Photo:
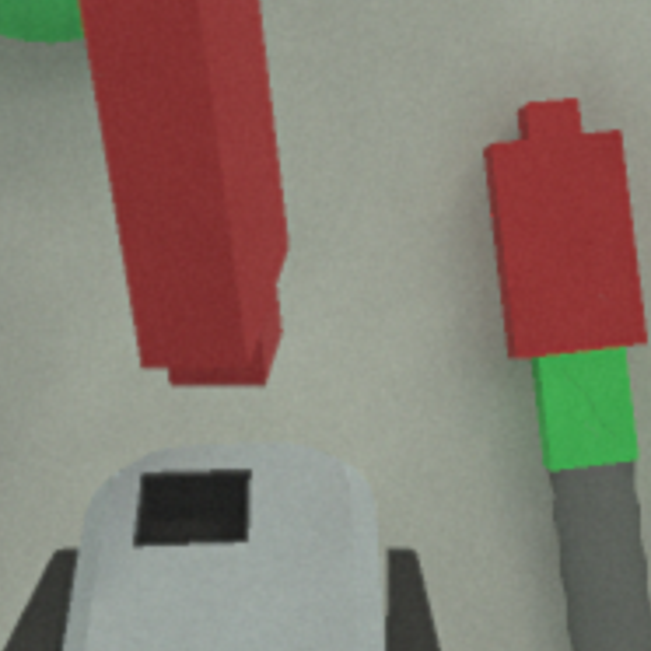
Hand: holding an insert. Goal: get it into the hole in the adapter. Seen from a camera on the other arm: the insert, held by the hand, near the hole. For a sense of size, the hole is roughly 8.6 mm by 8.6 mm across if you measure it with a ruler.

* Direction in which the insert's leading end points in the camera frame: [0.07, 0.89, 0.44]
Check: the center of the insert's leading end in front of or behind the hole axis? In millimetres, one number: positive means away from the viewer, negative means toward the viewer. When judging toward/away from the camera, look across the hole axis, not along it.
+0.6
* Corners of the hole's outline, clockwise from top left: (144, 474), (247, 470), (244, 540), (136, 544)
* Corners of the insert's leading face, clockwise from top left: (190, 337), (283, 336), (267, 387), (170, 388)
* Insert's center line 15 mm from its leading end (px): (203, 189)
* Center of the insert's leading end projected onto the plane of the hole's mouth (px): (237, 497)
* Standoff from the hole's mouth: 13.9 mm
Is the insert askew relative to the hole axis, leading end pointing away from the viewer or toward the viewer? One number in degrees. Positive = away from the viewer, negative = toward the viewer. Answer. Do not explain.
-5
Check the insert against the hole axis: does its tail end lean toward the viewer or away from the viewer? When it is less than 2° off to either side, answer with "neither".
Away
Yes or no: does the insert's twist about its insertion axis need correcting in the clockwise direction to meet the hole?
No
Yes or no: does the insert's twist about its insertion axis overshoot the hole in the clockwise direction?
Yes
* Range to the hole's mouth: 14.3 cm
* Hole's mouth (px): (193, 506)
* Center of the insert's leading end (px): (228, 361)
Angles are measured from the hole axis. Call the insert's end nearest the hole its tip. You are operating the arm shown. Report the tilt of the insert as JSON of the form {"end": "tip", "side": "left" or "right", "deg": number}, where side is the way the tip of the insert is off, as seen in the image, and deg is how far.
{"end": "tip", "side": "right", "deg": 4}
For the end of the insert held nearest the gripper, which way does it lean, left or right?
left
